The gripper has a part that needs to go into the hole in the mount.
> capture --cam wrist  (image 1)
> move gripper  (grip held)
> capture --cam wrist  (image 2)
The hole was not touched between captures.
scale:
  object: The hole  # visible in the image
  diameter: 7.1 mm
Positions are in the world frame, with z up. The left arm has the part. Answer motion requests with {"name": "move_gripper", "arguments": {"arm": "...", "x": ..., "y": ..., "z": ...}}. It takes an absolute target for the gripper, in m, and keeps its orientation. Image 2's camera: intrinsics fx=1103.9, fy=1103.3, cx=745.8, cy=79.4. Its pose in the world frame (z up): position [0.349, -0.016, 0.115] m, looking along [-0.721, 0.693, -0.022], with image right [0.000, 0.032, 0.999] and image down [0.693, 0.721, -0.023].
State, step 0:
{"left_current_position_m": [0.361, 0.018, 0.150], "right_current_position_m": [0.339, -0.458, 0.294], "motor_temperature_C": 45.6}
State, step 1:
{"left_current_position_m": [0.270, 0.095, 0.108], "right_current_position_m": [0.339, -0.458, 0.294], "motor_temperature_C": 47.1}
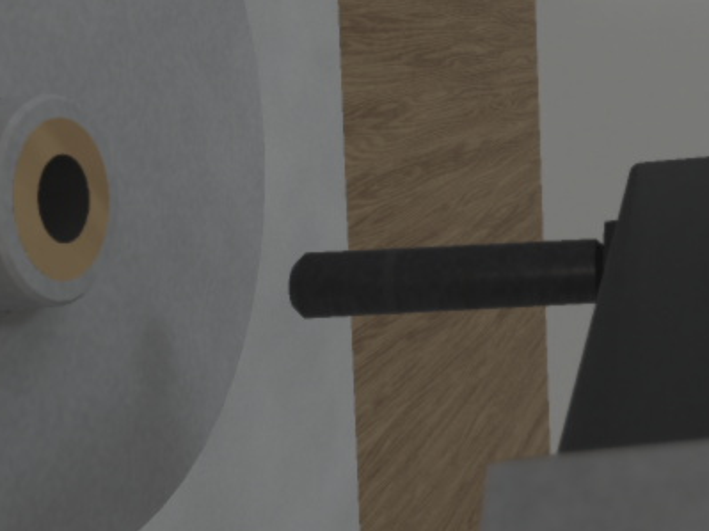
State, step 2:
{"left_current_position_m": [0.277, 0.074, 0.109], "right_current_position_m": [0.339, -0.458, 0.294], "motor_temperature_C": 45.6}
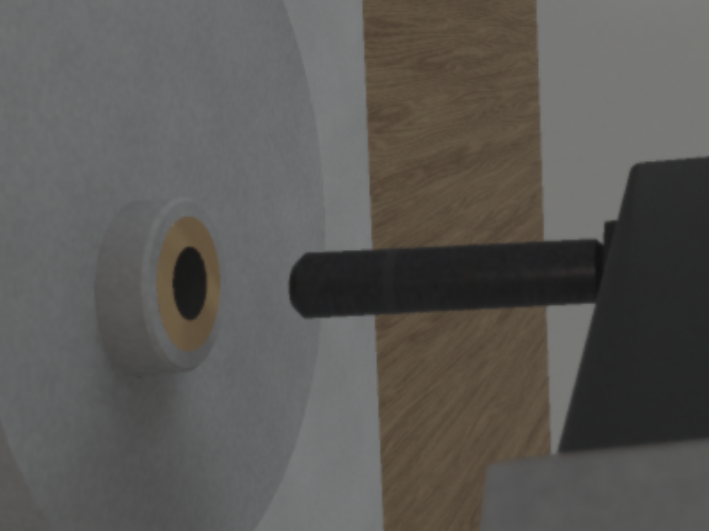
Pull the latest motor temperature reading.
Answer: 45.6 C
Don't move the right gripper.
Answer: {"name": "move_gripper", "arguments": {"arm": "right", "x": 0.339, "y": -0.458, "z": 0.294}}
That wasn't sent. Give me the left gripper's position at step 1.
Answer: [0.270, 0.095, 0.108]
